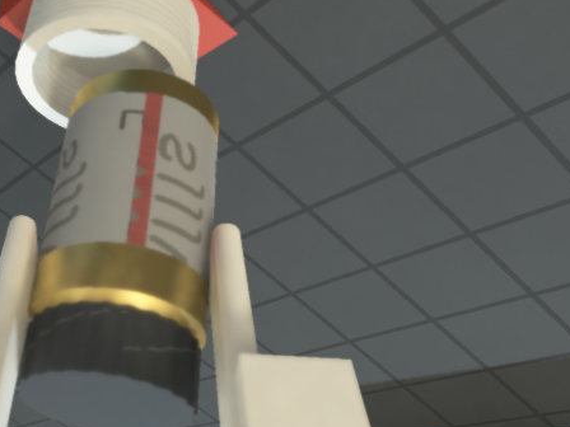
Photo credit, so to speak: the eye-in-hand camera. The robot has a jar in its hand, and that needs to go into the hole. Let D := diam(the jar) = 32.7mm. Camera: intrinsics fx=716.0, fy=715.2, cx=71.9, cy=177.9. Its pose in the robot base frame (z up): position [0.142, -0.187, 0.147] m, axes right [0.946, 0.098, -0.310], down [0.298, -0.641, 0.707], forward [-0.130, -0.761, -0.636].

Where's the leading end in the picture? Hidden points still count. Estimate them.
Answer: (144,114)
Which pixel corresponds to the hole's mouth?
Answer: (103,83)
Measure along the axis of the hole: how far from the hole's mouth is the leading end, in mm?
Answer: 9.0 mm
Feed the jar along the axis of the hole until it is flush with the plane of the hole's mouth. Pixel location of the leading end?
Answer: (148,84)
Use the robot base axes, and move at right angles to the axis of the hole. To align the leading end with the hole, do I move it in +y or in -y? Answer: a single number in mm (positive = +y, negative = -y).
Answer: -2.1
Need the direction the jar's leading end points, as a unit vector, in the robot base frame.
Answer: [-0.16, 0.09, -0.98]
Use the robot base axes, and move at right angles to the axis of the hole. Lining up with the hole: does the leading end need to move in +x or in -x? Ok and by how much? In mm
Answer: -x, 10.2 mm
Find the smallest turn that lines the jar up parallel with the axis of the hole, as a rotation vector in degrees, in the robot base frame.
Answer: [1, 0, 0]
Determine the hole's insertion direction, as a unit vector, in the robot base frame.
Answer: [-0.16, 0.12, -0.98]
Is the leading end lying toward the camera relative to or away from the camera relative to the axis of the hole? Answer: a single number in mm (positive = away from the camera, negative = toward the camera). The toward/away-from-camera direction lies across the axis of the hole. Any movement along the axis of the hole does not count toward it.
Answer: -1.7
